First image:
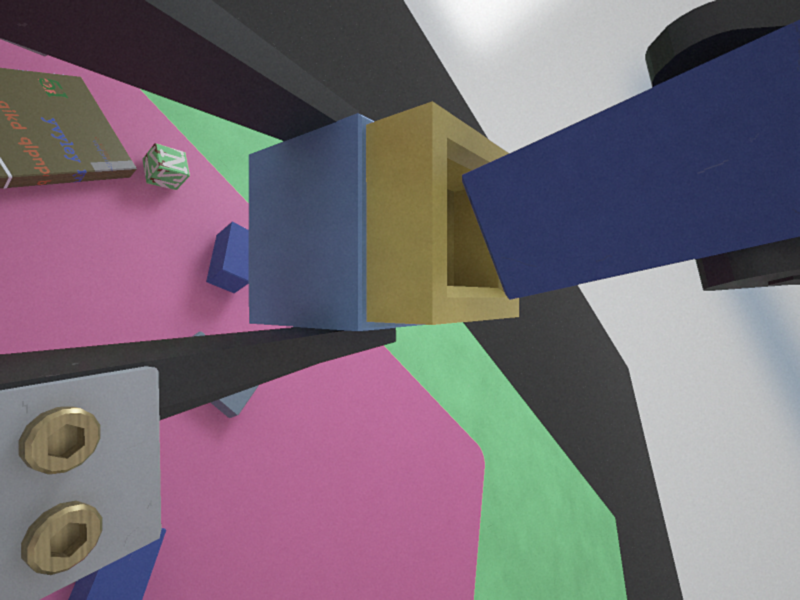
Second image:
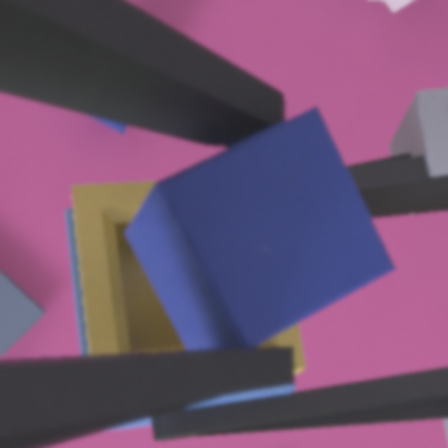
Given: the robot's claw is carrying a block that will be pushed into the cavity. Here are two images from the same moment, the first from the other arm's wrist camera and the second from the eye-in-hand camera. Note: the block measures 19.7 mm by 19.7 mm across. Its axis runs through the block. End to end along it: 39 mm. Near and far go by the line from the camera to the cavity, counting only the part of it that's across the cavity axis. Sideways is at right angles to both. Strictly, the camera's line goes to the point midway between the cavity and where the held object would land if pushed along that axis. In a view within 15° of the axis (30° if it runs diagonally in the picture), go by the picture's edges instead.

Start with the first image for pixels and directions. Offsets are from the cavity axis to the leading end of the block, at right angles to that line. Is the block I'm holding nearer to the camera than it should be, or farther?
It's nearer than it should be.

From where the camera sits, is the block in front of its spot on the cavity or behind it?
in front

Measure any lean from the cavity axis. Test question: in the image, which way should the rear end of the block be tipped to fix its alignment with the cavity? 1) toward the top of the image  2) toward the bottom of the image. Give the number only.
2

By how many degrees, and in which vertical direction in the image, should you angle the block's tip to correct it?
11.9° up

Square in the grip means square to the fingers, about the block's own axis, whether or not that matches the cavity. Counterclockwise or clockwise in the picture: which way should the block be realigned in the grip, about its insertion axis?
clockwise

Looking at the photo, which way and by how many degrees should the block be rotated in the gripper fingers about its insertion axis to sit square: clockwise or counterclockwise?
clockwise, 26.0°

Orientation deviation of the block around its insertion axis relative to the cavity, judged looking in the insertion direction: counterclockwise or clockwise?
counterclockwise

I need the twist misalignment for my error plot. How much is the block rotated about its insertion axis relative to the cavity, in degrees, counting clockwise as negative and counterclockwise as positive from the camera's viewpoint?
22.3°
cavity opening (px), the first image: x=483, y=228
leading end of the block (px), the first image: x=504, y=224
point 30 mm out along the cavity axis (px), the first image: x=685, y=205
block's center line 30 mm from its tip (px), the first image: x=731, y=146
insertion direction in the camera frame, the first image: [-0.79, 0.00, 0.62]
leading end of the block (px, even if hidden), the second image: x=213, y=263
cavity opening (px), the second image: x=190, y=277
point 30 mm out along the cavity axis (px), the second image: x=216, y=208
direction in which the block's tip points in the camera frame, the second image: [-0.29, -0.01, 0.96]
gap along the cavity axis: 5 mm
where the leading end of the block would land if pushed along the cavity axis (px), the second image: x=208, y=273
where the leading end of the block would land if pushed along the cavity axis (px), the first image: x=475, y=227
